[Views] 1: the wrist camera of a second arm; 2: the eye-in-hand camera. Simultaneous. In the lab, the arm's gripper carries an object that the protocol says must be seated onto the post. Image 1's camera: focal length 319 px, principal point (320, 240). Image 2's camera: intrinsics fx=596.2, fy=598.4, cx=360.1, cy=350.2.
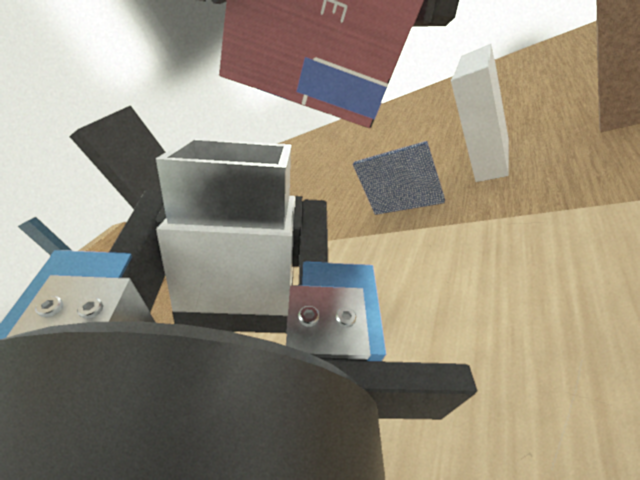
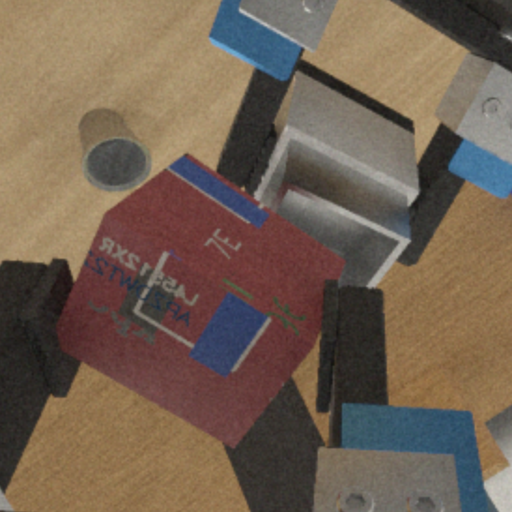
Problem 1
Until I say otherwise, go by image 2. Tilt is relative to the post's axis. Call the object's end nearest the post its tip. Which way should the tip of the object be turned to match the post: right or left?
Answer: Left
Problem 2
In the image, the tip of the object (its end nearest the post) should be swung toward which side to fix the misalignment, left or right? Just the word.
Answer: left
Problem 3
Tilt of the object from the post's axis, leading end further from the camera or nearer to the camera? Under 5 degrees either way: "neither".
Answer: Further
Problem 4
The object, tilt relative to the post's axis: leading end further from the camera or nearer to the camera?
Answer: Further
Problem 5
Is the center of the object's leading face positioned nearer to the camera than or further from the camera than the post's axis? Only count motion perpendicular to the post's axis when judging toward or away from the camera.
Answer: Nearer
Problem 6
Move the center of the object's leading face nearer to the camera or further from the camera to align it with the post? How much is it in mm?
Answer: 6.5 mm further
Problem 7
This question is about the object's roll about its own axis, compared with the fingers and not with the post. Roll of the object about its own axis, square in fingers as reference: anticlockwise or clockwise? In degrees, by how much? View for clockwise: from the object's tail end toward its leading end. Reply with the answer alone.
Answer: 28 degrees clockwise
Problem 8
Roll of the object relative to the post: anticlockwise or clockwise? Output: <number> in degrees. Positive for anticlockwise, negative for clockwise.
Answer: -4
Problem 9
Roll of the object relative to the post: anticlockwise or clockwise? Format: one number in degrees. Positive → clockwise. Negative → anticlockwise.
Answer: 4
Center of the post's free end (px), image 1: (232, 151)
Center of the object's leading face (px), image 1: (303, 90)
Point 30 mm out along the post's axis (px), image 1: (224, 18)
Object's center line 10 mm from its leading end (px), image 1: (315, 45)
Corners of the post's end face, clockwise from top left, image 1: (156, 158), (189, 138), (290, 145), (285, 167)
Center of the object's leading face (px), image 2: (236, 261)
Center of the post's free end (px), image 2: (324, 250)
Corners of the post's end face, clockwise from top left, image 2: (283, 180), (410, 240), (359, 307), (241, 259)
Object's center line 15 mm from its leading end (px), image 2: (210, 298)
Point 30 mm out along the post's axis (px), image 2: (316, 348)
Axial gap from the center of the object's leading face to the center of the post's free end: 16.4 mm
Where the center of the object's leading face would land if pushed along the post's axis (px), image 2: (248, 211)
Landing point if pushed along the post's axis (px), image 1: (300, 156)
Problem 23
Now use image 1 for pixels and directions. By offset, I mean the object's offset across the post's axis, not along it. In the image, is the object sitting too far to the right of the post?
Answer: Yes
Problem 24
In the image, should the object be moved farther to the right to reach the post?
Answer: No
